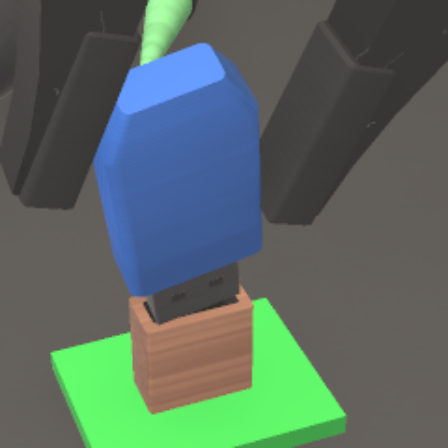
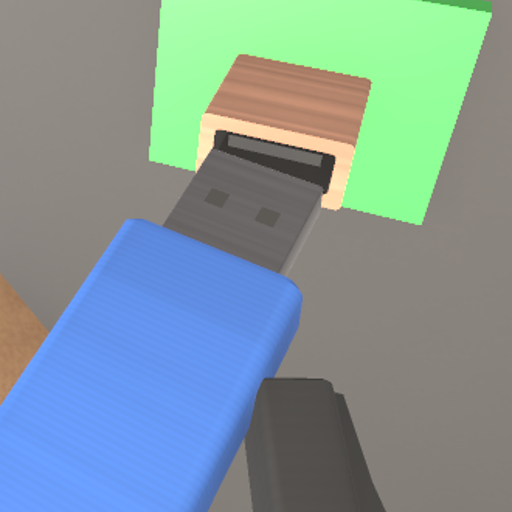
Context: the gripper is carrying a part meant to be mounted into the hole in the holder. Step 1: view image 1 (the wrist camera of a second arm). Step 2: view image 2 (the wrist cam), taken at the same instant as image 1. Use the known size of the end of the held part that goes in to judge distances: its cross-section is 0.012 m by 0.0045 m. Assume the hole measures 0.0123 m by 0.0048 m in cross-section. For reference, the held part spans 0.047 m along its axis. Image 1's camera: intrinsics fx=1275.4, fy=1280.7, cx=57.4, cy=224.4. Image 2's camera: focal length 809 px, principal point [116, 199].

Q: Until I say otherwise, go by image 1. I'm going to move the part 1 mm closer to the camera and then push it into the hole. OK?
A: Not yet. That move goes the wrong way. Swing the part's rear end 3° right and 21° farther from the camera, pivoting on its tip. Move the part 1 mm farther from the camera. Then push it straight in.

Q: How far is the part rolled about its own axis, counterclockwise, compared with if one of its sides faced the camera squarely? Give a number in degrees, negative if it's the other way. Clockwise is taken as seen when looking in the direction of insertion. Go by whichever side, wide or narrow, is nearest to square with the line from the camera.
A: 17
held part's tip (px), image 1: [193, 296]
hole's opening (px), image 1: [190, 302]
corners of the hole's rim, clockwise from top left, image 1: [141, 302], [226, 281], [239, 302], [153, 324]
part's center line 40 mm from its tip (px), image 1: [171, 117]
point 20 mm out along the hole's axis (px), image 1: [188, 181]
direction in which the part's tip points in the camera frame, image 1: [0.15, 0.53, 0.83]
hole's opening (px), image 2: [271, 161]
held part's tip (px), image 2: [265, 179]
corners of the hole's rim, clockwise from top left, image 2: [215, 128], [336, 155], [327, 195], [210, 167]
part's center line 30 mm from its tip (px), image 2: [117, 434]
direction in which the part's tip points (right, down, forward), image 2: [0.50, -0.72, 0.48]
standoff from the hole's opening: 2 mm
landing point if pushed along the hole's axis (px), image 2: [269, 170]
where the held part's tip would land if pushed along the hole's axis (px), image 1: [193, 307]
